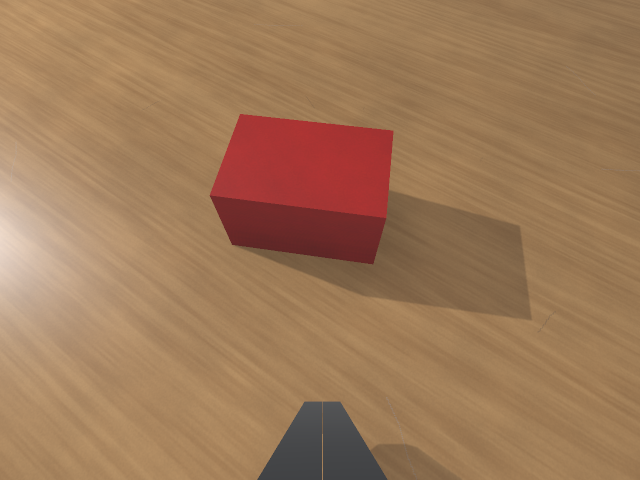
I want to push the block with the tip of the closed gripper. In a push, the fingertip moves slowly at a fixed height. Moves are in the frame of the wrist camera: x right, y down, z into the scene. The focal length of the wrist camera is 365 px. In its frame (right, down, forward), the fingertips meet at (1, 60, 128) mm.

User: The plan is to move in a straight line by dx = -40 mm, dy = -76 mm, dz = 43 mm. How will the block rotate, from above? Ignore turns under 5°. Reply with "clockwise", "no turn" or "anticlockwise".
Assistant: clockwise

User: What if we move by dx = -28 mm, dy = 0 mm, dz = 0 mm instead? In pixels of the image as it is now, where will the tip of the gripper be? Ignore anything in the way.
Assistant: (243, 411)

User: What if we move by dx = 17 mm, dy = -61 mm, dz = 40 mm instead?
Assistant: (358, 237)
